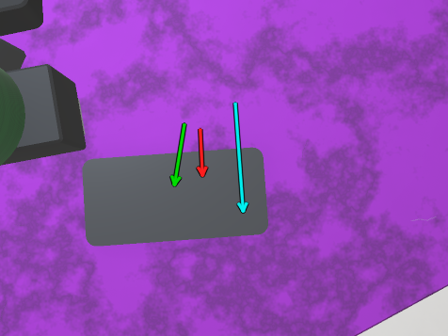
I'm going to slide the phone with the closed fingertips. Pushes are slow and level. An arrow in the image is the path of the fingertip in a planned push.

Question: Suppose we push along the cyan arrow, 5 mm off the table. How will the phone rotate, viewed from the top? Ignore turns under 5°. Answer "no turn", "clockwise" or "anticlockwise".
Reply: clockwise
